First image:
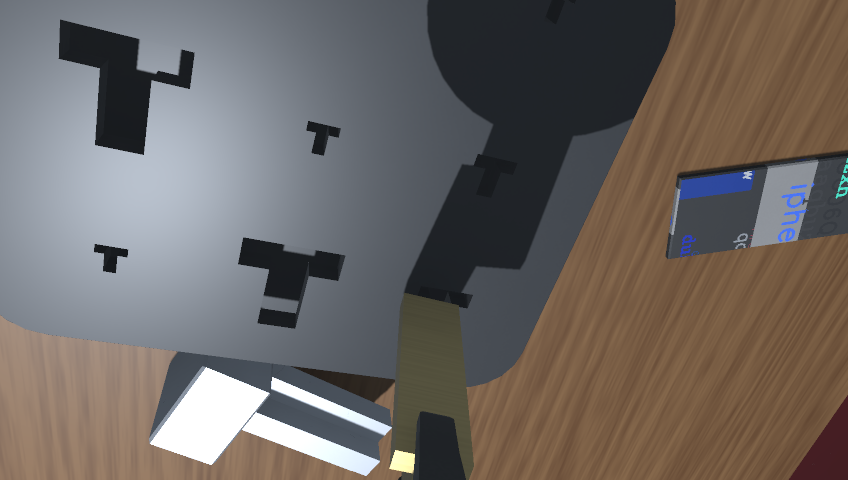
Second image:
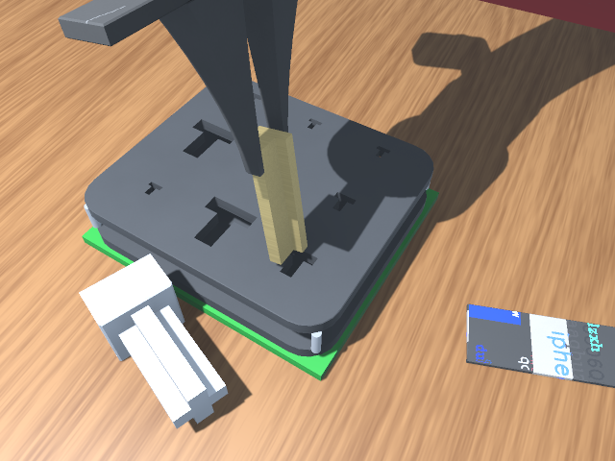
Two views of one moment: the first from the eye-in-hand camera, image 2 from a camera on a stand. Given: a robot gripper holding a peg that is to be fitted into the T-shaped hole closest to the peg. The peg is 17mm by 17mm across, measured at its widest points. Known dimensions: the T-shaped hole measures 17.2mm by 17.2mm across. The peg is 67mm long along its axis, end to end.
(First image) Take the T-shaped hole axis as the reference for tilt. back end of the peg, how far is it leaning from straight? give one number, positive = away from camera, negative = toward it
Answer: -9°
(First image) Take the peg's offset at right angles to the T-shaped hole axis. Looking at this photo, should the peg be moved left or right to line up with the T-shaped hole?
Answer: It should be moved right.
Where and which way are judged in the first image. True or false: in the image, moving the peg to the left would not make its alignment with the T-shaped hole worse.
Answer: False
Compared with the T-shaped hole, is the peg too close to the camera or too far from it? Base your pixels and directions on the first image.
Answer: Too close
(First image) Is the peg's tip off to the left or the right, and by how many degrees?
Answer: The right, 6°
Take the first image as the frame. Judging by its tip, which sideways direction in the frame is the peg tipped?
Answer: Right
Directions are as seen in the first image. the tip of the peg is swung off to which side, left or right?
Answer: right
